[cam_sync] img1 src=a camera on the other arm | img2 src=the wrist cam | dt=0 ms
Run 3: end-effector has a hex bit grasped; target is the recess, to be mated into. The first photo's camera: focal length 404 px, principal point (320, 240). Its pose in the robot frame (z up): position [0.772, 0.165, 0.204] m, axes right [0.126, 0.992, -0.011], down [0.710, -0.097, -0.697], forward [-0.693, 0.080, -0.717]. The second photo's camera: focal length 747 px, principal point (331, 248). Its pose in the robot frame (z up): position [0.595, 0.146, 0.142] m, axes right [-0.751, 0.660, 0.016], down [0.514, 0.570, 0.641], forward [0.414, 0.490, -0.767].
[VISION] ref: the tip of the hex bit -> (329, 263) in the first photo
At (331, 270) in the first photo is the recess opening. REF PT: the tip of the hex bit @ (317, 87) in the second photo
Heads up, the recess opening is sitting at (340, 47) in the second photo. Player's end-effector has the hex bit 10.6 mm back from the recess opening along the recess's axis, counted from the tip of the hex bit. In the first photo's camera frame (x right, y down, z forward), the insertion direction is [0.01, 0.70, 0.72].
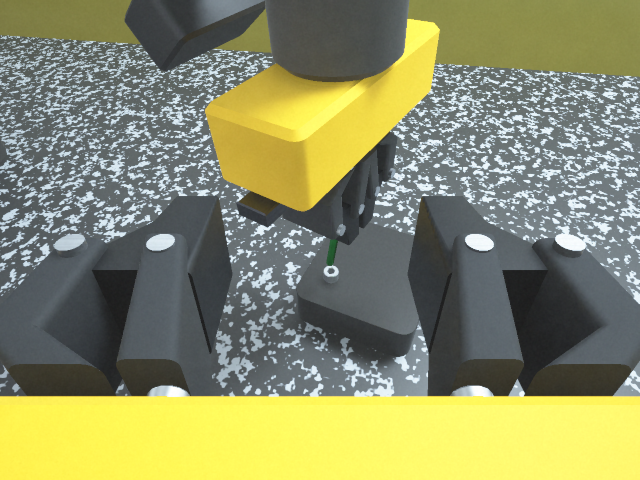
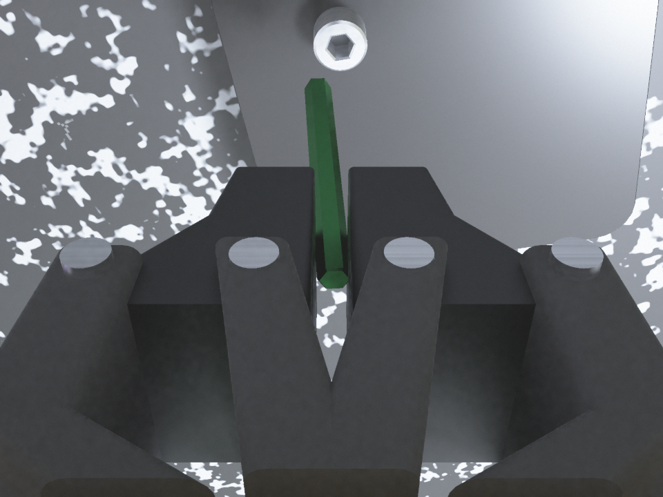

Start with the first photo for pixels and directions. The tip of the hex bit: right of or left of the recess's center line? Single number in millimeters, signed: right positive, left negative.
-0.7

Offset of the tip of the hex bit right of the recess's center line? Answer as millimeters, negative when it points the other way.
-0.7

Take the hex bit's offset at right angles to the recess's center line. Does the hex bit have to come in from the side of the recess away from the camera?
No

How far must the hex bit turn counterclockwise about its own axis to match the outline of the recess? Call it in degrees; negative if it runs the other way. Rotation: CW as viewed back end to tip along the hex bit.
10

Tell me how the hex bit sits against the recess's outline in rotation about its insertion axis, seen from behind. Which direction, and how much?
Clockwise, 10 degrees

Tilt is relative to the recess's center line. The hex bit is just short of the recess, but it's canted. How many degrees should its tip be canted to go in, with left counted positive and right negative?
-7°

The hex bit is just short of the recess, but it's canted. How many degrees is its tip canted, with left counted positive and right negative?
+7°

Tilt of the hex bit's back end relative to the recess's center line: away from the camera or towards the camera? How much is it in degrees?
Towards, 1 degree

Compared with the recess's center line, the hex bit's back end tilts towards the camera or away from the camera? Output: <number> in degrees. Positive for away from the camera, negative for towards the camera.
-1
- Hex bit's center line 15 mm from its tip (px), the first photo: (333, 244)
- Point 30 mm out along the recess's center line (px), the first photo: (331, 233)
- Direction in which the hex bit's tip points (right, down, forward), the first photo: [-0.10, 0.68, 0.73]
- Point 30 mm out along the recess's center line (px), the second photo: (346, 147)
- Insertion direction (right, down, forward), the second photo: [-0.02, -0.64, 0.77]
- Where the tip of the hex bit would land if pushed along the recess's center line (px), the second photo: (317, 56)
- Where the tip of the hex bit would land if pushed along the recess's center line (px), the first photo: (329, 276)
